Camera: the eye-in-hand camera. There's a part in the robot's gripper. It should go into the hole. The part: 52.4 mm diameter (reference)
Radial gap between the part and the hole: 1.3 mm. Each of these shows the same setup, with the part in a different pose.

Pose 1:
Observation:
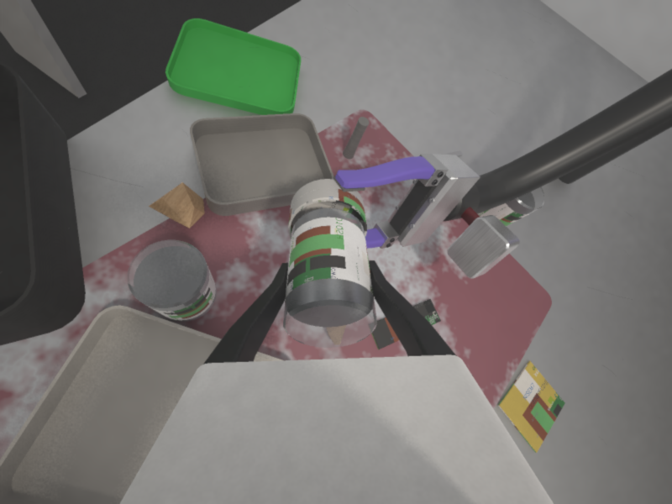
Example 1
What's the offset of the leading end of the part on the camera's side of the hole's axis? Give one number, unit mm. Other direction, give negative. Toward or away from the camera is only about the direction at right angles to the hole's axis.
0.0

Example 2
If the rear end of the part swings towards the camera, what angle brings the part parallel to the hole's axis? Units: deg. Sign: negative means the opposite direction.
0

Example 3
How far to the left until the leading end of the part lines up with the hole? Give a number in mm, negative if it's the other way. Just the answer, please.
0.0

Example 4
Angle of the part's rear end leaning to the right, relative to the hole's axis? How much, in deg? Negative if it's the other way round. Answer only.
0

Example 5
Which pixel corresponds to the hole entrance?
[328, 231]

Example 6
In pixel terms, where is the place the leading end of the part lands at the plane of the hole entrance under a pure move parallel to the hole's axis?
[328, 231]

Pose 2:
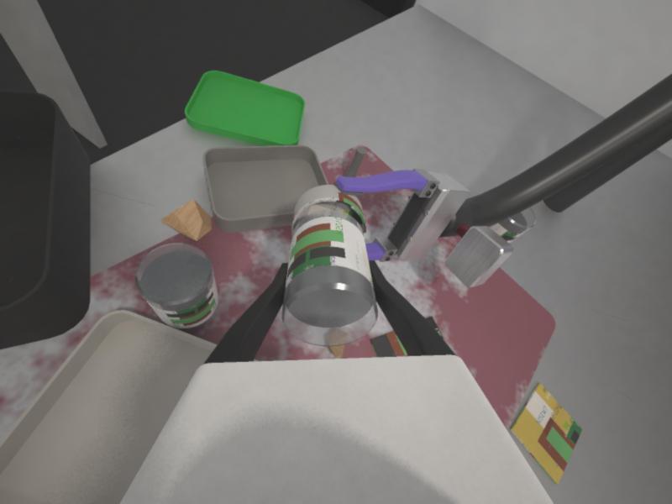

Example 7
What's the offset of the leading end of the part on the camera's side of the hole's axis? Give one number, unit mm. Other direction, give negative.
+2.3

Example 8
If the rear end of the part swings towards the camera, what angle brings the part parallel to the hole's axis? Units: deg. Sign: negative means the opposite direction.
0

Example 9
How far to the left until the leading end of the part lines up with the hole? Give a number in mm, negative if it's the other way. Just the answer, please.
-0.7

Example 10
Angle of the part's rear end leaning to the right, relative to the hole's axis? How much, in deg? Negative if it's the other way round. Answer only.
0

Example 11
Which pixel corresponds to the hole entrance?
[328, 232]

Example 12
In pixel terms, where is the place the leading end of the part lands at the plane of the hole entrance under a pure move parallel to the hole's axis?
[328, 230]

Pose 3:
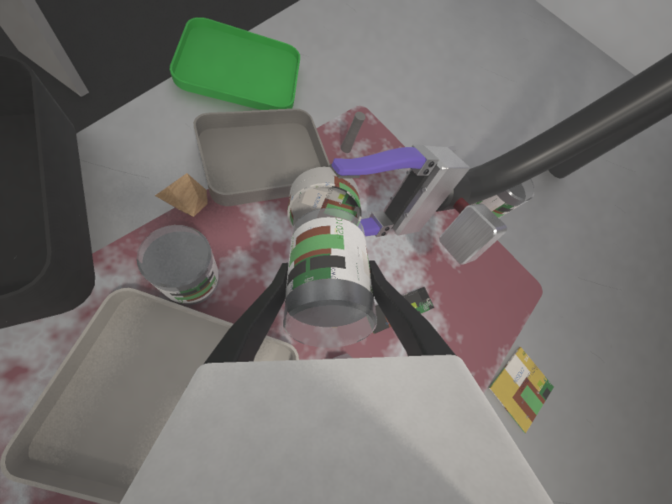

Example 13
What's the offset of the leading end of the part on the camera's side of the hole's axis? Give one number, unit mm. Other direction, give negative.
+1.7

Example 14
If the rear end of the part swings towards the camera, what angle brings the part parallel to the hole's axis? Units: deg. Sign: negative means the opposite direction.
0

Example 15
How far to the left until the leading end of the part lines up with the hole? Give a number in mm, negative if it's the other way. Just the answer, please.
+2.2

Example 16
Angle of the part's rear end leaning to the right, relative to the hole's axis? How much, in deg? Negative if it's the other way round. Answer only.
0

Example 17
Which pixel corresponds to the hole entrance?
[324, 216]

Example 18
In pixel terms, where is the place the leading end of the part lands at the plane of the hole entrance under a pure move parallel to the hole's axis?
[327, 214]

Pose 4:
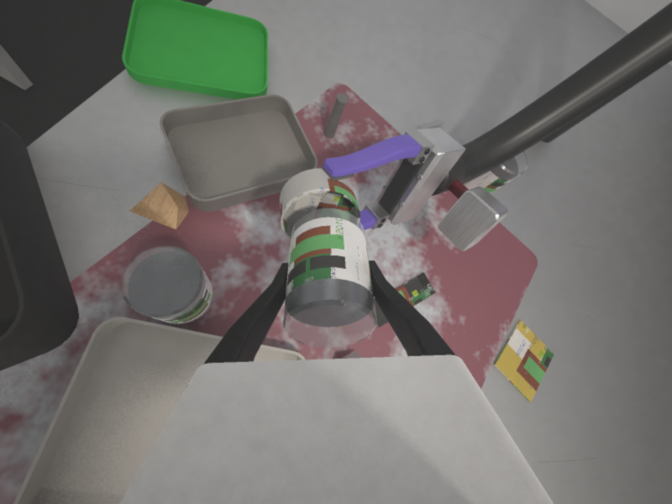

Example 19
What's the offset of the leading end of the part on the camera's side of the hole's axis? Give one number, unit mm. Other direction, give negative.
-5.8

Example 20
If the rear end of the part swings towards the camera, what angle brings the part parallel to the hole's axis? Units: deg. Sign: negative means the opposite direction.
-5

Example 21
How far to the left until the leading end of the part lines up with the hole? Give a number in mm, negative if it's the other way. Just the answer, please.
+3.5

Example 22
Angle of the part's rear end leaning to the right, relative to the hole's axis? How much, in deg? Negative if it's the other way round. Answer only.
-6

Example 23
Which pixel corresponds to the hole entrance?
[321, 221]

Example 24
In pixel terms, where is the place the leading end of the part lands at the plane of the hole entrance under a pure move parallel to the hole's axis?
[326, 226]

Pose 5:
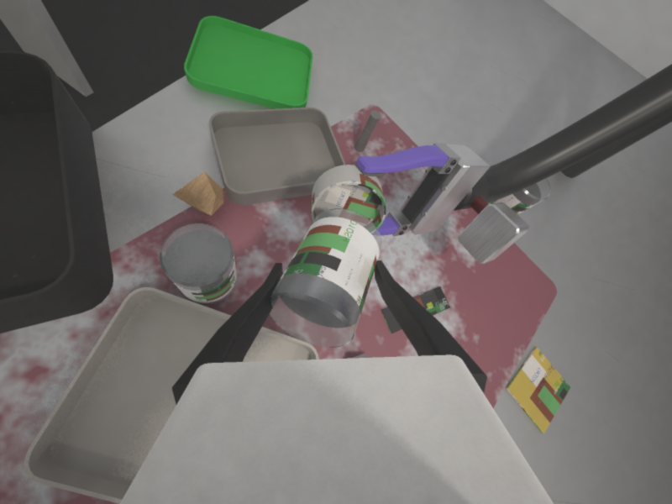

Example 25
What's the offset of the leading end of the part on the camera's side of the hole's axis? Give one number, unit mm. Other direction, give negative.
-0.6

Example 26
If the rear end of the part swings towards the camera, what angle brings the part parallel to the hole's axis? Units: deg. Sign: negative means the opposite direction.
-2

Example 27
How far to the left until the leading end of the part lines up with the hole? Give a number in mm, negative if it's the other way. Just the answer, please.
-2.8

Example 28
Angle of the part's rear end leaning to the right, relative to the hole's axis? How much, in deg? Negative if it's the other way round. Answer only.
-20

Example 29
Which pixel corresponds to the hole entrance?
[348, 214]

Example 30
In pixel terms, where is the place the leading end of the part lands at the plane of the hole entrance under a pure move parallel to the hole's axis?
[345, 215]

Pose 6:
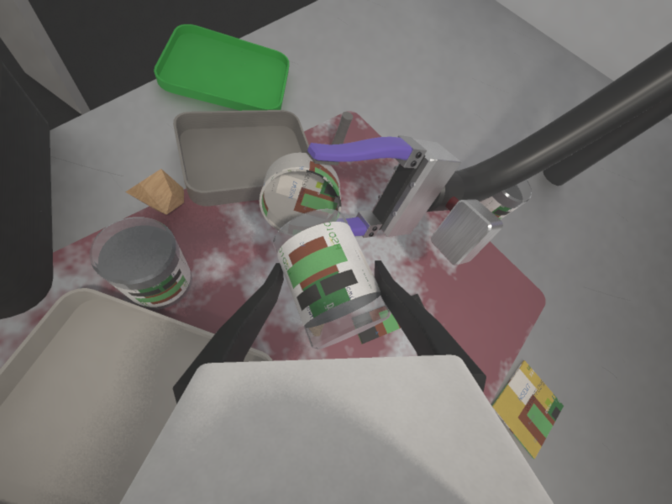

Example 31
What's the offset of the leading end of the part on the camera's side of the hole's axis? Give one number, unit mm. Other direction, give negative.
-6.9

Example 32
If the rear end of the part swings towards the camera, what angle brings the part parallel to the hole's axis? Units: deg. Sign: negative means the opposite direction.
+23

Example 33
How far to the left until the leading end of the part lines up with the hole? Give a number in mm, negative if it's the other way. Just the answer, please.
+6.7

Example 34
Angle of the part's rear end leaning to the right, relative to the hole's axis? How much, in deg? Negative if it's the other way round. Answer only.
+24

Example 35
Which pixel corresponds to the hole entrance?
[300, 206]

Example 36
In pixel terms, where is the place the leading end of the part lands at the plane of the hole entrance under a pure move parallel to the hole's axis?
[309, 215]

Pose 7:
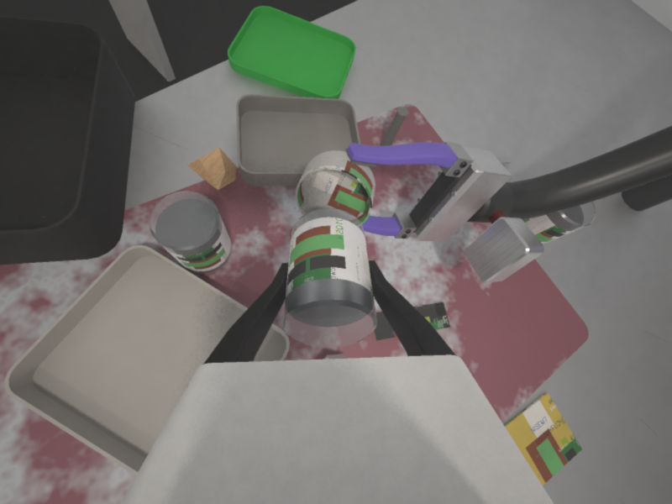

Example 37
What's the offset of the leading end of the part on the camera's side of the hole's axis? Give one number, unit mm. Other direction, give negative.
-12.6

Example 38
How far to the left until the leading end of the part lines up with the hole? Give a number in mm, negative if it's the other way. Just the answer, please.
+3.6

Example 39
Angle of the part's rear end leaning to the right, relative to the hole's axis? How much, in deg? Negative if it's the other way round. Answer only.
+13

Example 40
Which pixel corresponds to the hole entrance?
[333, 202]

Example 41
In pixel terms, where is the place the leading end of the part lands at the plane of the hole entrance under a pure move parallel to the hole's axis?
[333, 216]

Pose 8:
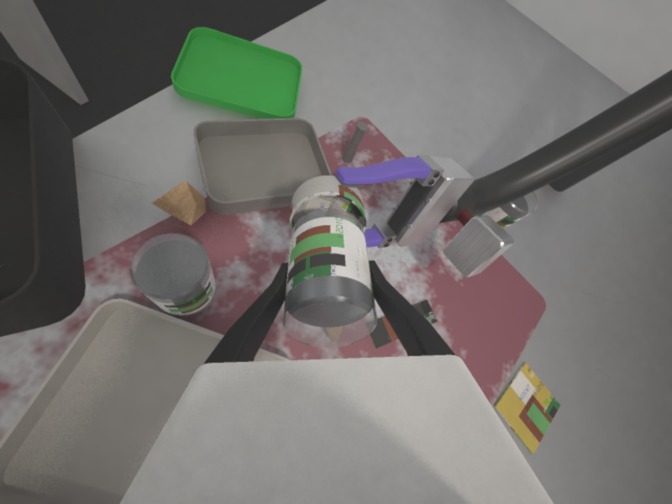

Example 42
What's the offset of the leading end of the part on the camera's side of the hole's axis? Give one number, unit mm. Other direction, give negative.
0.0

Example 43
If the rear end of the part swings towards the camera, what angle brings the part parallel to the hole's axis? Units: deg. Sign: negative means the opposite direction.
0

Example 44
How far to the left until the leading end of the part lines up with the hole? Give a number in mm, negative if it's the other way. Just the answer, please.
-0.2

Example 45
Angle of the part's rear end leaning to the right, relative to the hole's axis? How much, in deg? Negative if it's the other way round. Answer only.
0

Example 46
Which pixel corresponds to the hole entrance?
[328, 226]

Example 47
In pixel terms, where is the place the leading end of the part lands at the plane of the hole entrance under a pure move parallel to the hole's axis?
[327, 226]
